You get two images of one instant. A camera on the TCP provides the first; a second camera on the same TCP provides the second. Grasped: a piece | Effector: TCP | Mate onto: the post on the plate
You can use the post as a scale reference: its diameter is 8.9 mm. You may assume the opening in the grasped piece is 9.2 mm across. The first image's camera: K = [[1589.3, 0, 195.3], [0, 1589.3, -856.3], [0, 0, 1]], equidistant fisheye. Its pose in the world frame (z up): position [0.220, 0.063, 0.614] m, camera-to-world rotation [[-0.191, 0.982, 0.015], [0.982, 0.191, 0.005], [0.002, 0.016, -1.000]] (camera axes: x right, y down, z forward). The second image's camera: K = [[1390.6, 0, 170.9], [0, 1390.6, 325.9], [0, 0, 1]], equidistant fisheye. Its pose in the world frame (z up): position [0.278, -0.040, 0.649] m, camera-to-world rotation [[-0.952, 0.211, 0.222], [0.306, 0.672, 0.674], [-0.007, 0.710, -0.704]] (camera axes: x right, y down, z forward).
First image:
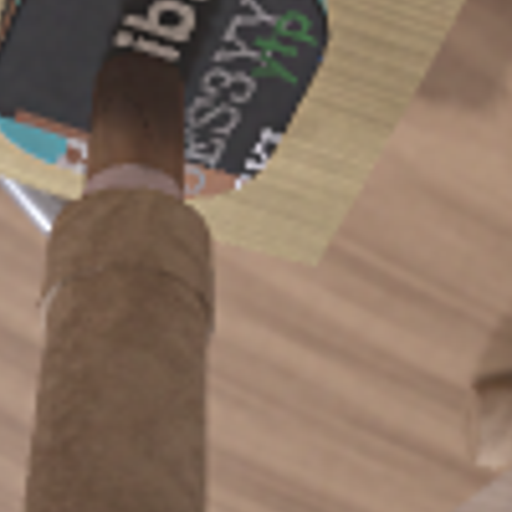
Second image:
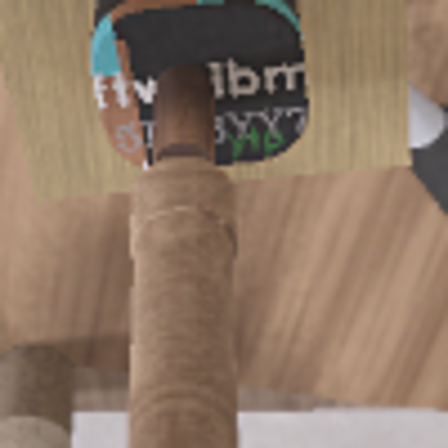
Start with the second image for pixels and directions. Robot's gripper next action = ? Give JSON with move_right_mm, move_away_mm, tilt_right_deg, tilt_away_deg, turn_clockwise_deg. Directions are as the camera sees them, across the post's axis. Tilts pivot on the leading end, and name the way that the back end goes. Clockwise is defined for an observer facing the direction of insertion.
{"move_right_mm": 0.1, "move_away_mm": 0.0, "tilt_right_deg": 0, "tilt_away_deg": 0, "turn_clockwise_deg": 0}
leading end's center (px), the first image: (130, 243)
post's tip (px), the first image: (132, 201)
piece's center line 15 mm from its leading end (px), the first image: (124, 358)
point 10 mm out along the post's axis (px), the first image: (128, 271)
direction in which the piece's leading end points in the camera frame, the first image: [0.00, -0.02, 1.00]
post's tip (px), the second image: (184, 167)
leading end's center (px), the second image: (183, 195)
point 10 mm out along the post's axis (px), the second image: (184, 213)
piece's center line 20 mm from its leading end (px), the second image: (183, 297)
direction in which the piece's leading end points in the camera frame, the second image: [0.01, -0.71, 0.70]
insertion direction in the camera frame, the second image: [0.01, -0.71, 0.70]
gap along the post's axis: 6.1 mm
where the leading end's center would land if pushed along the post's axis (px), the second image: (183, 167)
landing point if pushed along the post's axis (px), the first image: (132, 202)
